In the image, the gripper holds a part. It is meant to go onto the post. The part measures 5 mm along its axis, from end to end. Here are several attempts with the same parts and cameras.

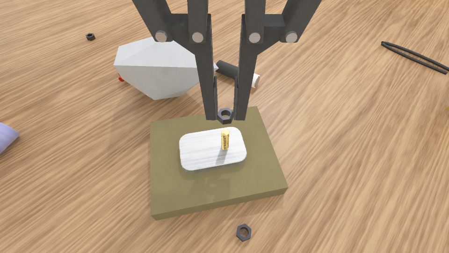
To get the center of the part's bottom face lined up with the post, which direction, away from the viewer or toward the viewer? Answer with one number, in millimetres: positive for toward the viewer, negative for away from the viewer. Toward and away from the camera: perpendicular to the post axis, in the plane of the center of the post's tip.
2.4
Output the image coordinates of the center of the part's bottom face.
(225, 118)
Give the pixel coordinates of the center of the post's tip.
(225, 131)
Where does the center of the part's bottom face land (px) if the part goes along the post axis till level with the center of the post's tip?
(225, 129)
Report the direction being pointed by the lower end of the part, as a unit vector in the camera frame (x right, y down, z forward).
[-0.03, 0.60, 0.80]

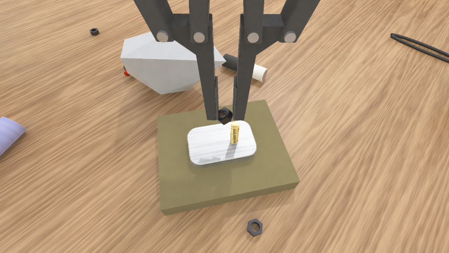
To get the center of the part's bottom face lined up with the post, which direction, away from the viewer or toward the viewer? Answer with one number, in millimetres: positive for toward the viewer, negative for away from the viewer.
0.4
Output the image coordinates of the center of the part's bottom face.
(226, 118)
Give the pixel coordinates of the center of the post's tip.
(235, 125)
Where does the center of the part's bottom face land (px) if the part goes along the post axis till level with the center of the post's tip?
(226, 124)
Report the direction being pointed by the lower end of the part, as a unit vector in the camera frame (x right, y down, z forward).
[0.51, 0.51, 0.69]

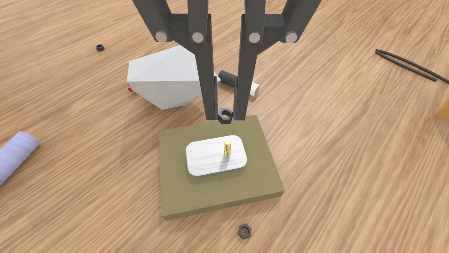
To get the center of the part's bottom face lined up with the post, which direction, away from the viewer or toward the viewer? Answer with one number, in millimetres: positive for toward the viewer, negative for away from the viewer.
-1.4
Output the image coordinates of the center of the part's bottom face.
(224, 118)
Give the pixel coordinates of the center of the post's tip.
(227, 141)
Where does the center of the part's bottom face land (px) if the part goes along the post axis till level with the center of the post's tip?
(224, 142)
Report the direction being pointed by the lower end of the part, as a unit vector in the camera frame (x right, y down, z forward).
[-0.20, 0.58, 0.79]

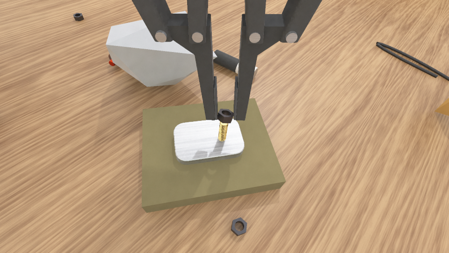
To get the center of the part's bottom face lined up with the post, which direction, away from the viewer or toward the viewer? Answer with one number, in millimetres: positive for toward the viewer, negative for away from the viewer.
-0.1
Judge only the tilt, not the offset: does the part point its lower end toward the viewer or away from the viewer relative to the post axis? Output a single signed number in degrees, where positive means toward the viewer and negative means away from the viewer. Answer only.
21
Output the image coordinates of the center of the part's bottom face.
(224, 119)
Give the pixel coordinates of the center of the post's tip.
(224, 121)
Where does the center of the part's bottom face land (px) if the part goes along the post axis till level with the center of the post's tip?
(224, 121)
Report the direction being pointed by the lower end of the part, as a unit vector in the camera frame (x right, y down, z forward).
[-0.22, 0.80, 0.55]

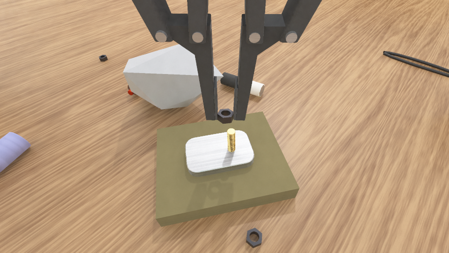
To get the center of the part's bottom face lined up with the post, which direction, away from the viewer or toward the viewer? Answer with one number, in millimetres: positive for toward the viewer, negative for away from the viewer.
0.5
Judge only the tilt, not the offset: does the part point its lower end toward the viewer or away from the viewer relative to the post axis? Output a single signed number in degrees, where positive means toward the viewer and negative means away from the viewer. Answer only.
8
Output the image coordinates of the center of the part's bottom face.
(225, 119)
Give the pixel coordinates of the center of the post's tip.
(231, 131)
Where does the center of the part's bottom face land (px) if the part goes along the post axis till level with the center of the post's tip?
(226, 130)
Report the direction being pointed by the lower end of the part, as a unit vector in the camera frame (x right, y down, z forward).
[-0.02, 0.78, 0.63]

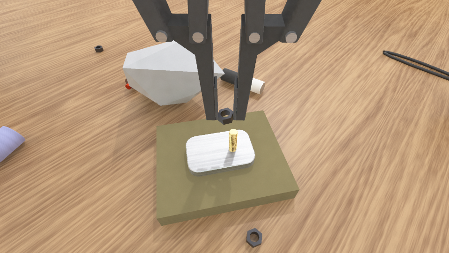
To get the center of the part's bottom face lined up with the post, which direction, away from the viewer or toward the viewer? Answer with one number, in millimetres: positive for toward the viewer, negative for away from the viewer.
2.4
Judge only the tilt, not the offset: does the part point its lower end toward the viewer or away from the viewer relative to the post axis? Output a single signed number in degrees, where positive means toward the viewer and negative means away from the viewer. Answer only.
-2
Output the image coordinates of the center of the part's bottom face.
(226, 118)
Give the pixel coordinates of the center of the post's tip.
(233, 131)
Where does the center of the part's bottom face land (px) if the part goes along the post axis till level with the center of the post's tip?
(226, 129)
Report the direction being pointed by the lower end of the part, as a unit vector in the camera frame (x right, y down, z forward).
[0.15, 0.63, 0.76]

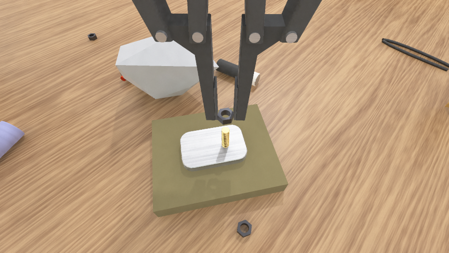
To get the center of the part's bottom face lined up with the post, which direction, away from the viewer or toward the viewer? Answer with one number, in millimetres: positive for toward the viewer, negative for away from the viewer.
0.0
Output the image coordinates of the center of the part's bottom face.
(225, 118)
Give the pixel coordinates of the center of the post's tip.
(225, 129)
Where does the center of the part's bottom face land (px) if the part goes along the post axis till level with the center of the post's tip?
(225, 129)
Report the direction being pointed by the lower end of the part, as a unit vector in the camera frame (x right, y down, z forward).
[0.00, 0.59, 0.81]

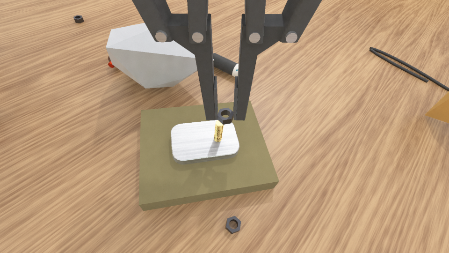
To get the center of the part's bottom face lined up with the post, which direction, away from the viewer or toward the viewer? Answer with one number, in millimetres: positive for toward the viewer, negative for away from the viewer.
-1.1
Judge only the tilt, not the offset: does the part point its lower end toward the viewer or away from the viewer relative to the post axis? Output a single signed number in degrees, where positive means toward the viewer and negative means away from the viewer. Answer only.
-1
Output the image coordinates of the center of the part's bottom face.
(225, 118)
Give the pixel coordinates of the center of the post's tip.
(219, 123)
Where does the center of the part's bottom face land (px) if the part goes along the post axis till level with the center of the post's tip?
(224, 125)
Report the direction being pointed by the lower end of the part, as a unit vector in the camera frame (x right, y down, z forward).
[0.00, 0.59, 0.81]
